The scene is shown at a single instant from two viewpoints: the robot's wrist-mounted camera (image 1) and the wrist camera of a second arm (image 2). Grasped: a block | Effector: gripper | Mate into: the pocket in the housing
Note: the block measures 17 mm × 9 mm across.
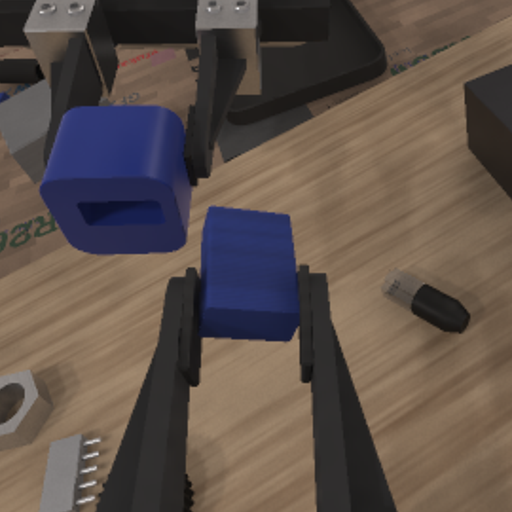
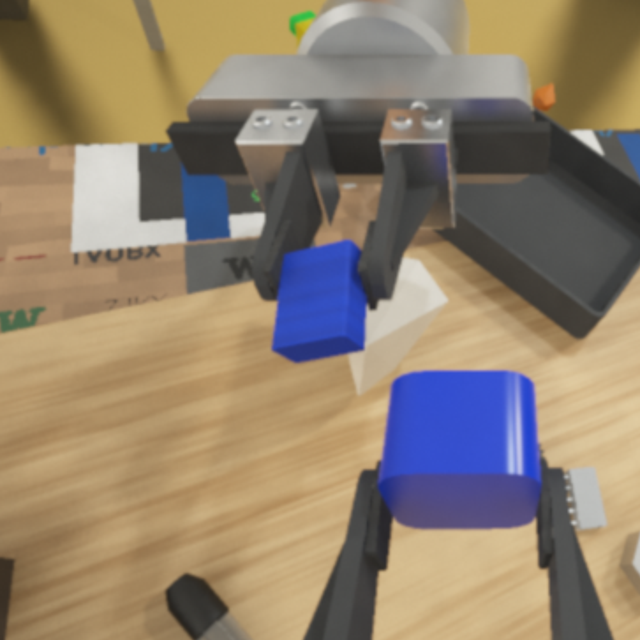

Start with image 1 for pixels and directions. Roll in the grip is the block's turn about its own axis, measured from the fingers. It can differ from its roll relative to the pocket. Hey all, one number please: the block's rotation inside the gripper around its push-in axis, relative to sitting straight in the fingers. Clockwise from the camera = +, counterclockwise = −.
16°
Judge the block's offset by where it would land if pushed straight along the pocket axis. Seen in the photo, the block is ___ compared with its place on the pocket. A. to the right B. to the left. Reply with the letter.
A
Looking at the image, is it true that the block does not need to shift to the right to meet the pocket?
Yes
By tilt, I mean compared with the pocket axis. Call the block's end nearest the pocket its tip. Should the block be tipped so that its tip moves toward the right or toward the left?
Its tip should move toward the right.
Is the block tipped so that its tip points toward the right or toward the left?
Its tip points toward the left.
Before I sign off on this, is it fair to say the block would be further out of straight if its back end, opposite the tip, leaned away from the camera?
No
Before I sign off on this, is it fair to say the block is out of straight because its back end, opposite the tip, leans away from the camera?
No
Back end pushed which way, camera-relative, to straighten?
Away from the camera.
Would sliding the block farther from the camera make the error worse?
No
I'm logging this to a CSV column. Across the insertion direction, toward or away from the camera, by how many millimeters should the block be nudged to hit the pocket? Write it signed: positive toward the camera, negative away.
-13.9
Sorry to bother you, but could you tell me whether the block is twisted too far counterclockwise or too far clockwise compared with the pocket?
Clockwise
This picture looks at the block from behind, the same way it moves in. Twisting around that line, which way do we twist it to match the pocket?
Counterclockwise.
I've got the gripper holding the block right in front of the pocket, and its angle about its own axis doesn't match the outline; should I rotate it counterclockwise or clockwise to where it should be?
Rotate it 16° counterclockwise.
